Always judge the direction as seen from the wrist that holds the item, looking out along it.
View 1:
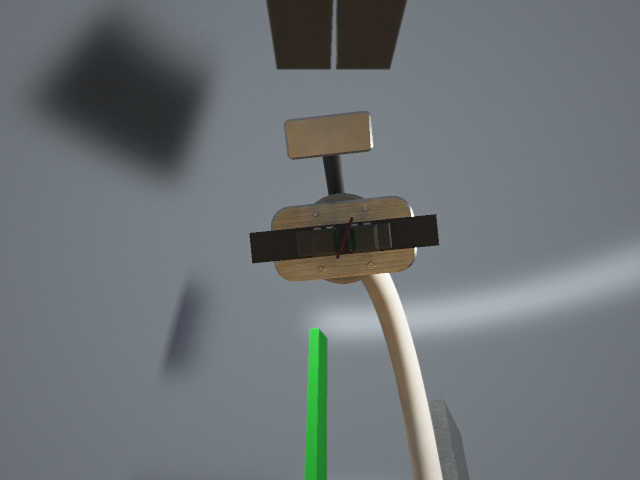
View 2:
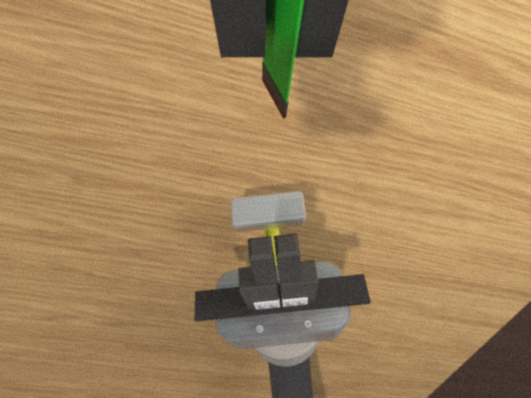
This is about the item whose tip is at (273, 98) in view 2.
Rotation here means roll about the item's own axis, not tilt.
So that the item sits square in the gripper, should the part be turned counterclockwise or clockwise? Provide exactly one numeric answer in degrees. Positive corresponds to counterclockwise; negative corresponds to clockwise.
-26
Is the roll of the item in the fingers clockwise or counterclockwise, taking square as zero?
Counterclockwise
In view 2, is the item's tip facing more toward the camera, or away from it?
Away
